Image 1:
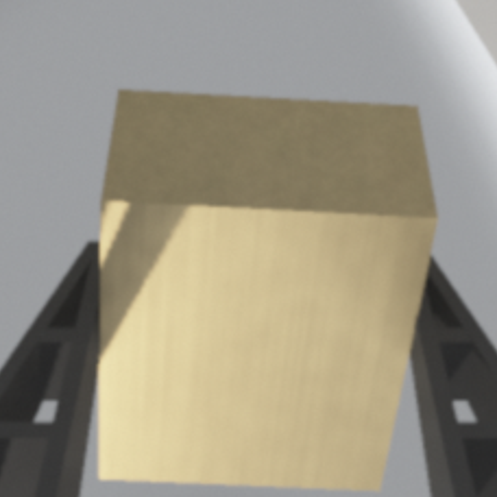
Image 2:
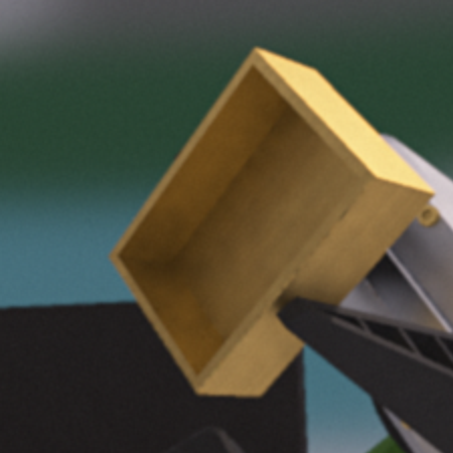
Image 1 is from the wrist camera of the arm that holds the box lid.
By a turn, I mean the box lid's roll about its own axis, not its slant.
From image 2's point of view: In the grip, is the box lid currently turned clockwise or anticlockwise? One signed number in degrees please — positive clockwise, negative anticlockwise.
-4

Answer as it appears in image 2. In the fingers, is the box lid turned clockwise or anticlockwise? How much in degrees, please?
Anticlockwise, 4°

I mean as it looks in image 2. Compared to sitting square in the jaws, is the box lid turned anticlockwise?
Yes

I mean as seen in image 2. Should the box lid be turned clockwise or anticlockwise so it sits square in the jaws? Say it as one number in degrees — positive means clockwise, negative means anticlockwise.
4
